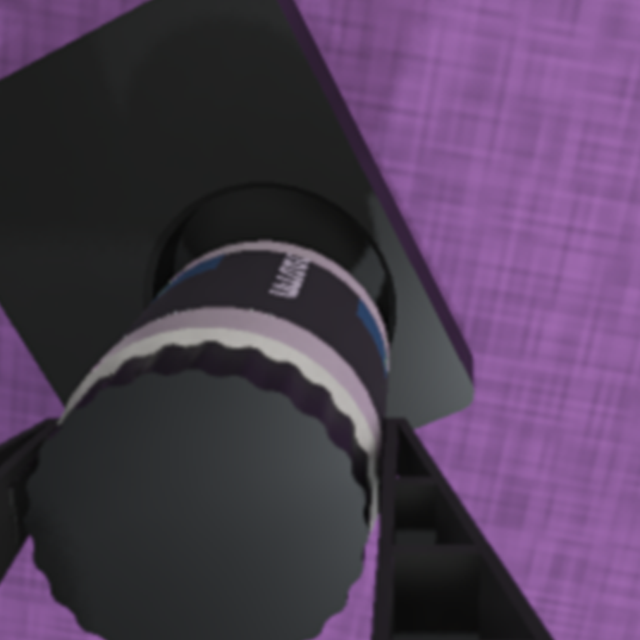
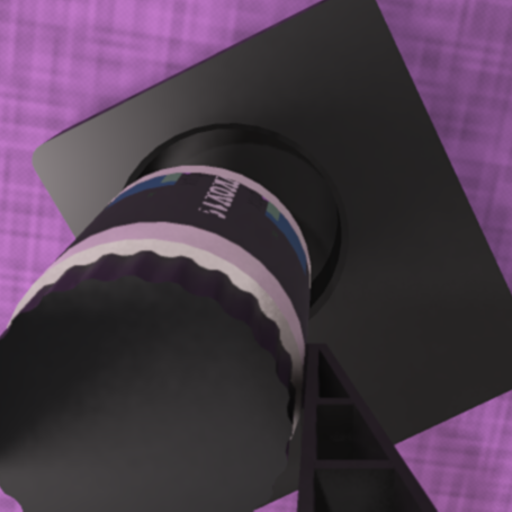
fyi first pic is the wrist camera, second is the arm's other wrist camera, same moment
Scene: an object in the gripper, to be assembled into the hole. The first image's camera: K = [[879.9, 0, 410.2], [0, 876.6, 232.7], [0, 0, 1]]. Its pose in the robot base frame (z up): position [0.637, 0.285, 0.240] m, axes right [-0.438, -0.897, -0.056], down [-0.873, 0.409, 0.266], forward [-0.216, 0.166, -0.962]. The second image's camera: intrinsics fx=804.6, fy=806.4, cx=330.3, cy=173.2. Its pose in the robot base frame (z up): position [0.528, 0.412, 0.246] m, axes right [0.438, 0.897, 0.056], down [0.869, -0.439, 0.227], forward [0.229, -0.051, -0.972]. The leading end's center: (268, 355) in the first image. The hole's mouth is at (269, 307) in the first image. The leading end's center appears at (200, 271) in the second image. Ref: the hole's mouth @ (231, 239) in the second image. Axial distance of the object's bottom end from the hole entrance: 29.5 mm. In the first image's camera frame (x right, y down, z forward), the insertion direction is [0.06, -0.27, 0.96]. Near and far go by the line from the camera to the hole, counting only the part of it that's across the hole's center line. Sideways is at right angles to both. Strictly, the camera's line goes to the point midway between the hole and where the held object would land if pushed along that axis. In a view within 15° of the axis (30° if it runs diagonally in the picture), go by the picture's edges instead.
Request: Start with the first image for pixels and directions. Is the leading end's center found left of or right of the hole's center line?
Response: right
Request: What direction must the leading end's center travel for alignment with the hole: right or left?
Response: left
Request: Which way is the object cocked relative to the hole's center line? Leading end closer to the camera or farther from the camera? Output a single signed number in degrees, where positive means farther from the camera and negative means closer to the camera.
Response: 3
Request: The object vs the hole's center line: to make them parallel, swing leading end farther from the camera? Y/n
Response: no
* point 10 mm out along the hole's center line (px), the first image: (260, 320)
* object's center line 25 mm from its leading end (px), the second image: (182, 312)
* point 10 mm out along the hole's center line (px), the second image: (229, 250)
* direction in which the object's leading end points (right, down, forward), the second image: [0.00, -0.25, 0.97]
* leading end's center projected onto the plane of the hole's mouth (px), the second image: (210, 236)
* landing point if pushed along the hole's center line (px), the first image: (292, 311)
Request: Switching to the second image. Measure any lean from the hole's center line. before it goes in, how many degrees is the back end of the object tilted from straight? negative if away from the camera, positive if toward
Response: -2°
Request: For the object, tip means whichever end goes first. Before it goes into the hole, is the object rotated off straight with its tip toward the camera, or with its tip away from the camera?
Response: It's rotated with its tip toward the camera.
